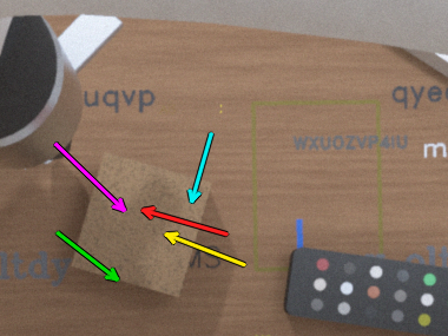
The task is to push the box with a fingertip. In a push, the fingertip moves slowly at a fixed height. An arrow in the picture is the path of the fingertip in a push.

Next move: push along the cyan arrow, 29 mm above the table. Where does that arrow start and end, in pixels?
From (211, 134) to (191, 201)

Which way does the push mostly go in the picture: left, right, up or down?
down

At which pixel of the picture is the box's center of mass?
(143, 227)

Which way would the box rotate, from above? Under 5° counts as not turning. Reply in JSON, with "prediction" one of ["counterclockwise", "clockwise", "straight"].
{"prediction": "clockwise"}
